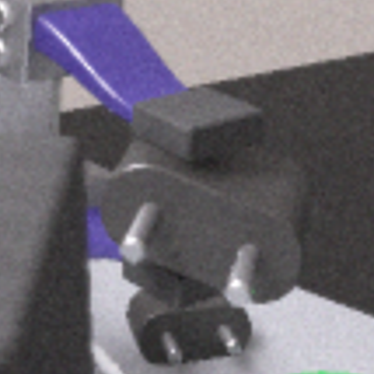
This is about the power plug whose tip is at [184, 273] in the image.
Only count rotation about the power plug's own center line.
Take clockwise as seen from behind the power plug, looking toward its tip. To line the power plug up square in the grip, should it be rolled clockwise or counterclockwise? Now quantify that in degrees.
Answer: clockwise, 15°

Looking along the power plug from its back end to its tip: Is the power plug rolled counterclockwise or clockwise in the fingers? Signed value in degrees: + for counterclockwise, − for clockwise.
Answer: 15

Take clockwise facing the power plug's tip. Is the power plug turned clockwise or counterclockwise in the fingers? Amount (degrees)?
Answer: clockwise, 15°

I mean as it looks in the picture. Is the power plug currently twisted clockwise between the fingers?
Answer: yes
